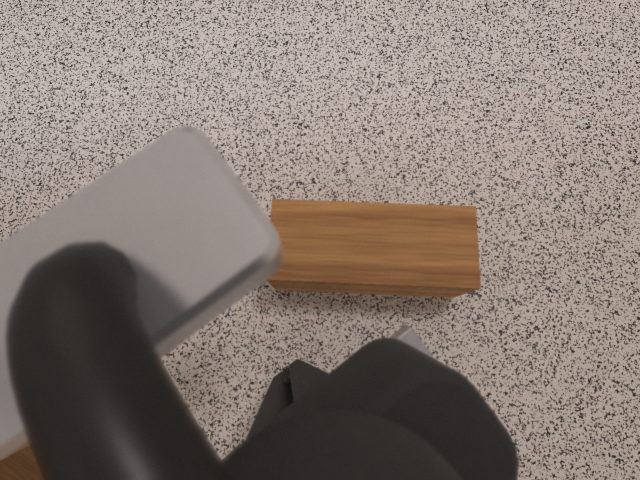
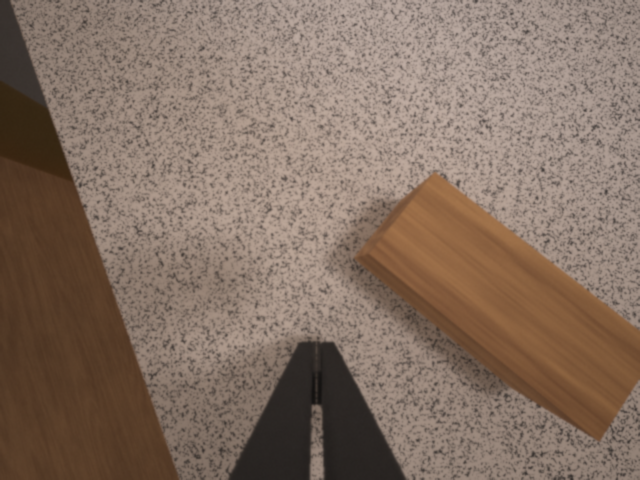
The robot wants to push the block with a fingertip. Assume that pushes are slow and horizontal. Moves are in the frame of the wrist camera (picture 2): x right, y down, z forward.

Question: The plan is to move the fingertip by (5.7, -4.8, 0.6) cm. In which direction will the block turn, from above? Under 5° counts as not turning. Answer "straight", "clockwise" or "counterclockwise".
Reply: clockwise

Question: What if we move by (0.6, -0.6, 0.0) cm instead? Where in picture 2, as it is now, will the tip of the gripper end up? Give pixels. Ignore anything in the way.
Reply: (331, 341)
